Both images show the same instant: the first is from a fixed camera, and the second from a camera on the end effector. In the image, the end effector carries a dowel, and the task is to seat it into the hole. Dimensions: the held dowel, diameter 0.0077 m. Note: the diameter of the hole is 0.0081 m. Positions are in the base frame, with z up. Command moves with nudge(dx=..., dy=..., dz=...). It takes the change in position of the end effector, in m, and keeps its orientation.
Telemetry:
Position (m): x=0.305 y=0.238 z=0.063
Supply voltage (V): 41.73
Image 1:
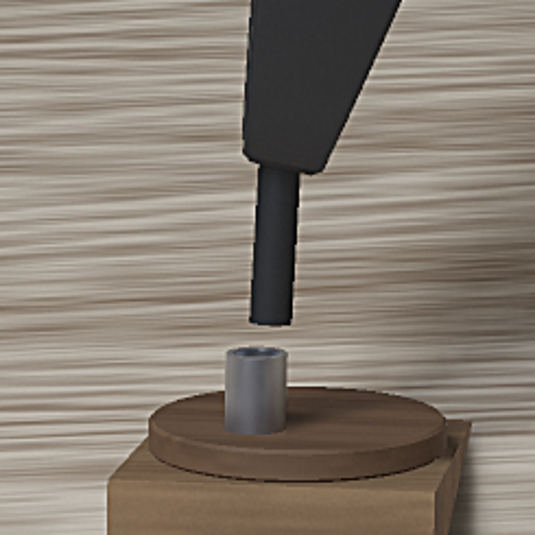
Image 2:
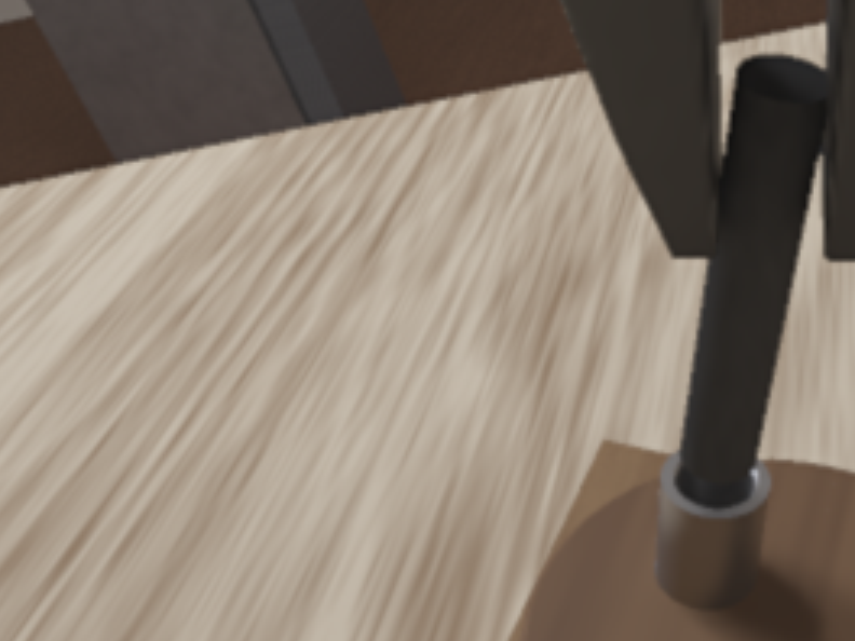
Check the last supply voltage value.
41.73 V
